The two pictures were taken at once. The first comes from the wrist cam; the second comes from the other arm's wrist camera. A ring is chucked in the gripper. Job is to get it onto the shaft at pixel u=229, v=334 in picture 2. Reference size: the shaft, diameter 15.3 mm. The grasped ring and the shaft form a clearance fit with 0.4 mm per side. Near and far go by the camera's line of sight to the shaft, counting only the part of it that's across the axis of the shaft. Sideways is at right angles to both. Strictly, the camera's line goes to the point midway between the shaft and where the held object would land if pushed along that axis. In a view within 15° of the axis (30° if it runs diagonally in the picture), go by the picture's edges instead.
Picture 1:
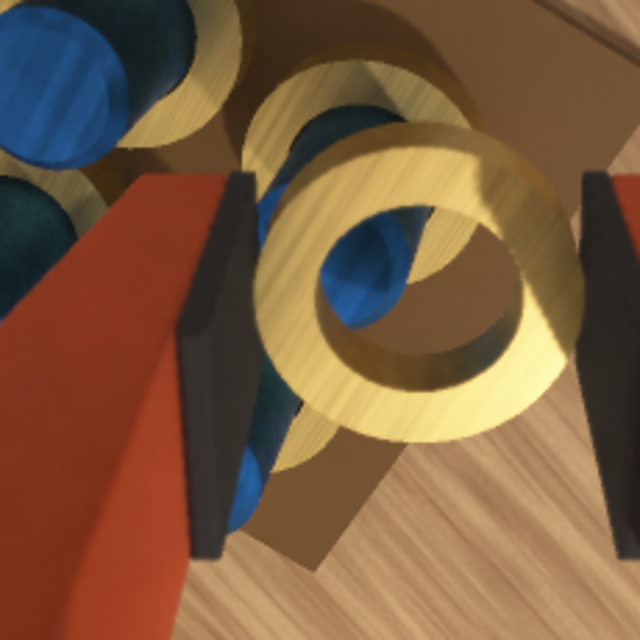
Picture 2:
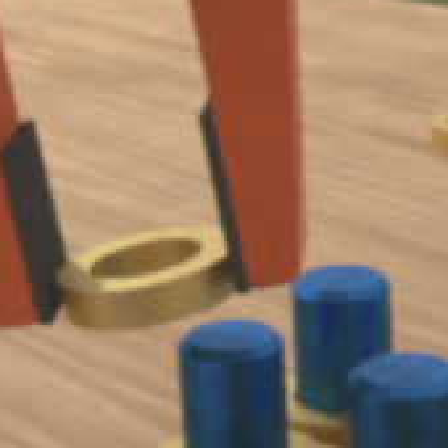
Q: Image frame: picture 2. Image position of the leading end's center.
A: (154, 297)
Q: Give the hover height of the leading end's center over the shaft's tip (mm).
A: 7 mm
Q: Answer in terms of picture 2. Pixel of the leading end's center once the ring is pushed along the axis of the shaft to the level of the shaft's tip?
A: (158, 345)
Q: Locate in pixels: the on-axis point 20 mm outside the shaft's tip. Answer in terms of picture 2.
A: (222, 199)
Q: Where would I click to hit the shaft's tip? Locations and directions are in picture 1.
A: (321, 264)
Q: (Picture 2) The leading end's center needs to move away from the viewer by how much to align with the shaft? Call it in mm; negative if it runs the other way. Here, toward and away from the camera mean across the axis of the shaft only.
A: 3
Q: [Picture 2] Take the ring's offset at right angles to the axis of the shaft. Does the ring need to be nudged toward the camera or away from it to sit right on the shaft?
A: Away from it
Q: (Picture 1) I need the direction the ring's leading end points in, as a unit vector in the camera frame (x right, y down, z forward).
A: [0.00, -0.33, 0.94]
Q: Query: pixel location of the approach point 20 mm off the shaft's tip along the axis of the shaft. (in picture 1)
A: (264, 386)
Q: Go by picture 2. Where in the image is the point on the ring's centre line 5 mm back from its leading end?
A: (146, 264)
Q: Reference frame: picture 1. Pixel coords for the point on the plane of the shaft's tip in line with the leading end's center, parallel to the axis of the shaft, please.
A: (431, 228)
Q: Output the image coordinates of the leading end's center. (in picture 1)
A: (419, 266)
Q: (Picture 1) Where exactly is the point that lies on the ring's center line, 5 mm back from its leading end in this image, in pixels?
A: (419, 295)
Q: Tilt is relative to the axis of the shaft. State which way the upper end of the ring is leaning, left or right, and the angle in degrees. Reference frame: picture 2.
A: Left, 8 degrees
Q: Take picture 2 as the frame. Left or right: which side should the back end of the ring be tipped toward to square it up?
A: Right
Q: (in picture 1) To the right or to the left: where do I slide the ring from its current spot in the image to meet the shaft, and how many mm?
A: To the left, 8 mm
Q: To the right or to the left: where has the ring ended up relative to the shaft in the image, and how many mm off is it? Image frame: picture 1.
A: To the right, 8 mm
